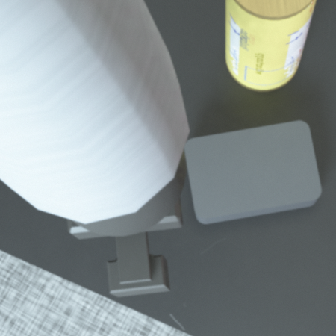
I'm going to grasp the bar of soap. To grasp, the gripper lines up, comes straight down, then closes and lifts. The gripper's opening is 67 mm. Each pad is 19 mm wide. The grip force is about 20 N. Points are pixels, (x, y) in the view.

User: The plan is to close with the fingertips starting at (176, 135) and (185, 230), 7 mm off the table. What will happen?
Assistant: It slips out as the fingers close.
